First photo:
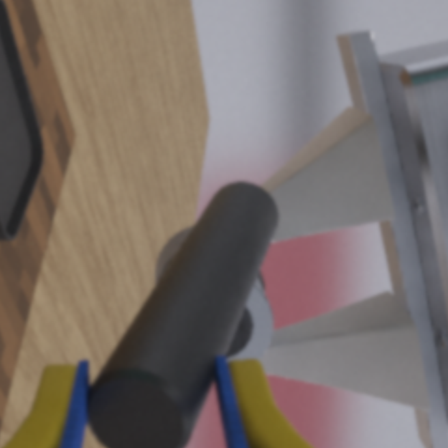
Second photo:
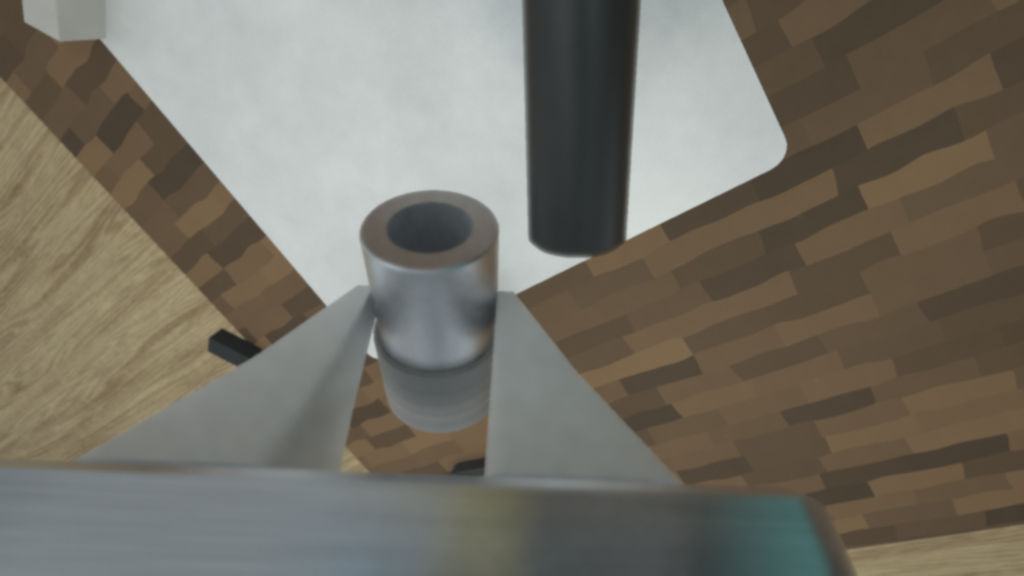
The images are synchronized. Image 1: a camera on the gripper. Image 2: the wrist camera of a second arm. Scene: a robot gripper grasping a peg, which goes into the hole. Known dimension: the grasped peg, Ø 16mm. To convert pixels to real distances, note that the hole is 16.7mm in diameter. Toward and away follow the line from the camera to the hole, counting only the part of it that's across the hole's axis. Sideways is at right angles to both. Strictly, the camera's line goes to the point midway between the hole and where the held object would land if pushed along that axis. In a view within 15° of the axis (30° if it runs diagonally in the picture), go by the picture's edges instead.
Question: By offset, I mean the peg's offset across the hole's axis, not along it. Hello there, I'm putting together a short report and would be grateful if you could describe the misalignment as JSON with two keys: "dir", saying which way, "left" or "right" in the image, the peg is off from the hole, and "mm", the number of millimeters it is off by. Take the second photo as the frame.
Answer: {"dir": "right", "mm": 26.2}

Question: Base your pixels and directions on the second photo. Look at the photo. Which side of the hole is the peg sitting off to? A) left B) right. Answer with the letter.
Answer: B

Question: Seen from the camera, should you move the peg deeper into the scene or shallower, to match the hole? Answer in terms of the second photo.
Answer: Deeper

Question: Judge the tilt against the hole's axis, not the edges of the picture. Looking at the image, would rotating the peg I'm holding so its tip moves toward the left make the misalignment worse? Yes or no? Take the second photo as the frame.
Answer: No

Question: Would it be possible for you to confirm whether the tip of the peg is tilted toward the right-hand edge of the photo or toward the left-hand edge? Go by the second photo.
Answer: It is tilted toward the right-hand edge.

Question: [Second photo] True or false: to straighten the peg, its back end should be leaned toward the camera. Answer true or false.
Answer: true

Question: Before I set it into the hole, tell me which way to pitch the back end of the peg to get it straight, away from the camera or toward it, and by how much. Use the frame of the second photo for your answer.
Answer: Toward the camera by 18°
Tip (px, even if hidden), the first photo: (244, 214)
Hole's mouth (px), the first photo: (218, 327)
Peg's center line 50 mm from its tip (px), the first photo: (193, 311)
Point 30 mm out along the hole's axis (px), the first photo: (229, 372)
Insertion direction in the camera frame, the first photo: [0.00, -0.28, 0.96]
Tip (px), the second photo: (576, 242)
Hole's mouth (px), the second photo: (430, 226)
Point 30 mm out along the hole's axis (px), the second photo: (415, 64)
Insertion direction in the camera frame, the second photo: [-0.04, 0.73, 0.68]
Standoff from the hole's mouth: 6.8 mm
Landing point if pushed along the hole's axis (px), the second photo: (571, 272)
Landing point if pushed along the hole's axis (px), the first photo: (240, 208)
